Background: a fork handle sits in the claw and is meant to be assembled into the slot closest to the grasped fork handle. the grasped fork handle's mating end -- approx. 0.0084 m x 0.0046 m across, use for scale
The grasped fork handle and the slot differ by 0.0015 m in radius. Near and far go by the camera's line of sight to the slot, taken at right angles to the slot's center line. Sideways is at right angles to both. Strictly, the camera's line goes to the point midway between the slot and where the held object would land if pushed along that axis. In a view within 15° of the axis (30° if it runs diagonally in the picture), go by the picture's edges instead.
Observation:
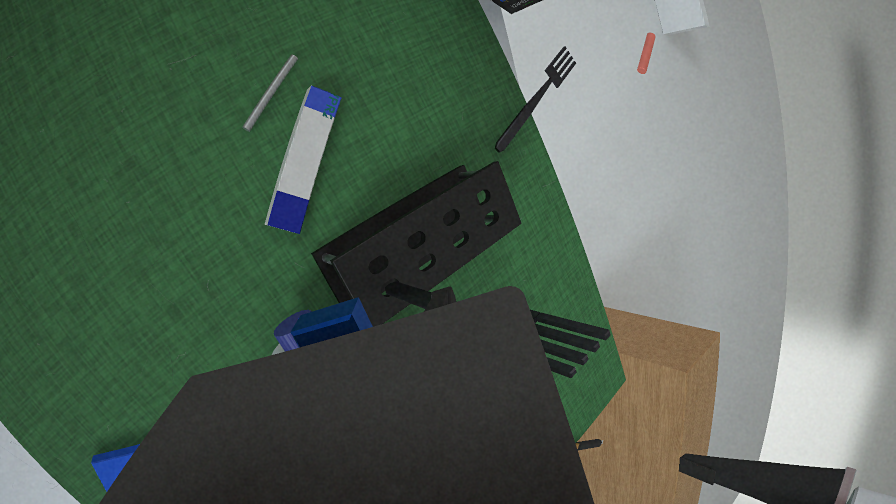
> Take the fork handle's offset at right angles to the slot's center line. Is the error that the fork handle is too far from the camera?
No

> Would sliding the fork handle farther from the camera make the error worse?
No
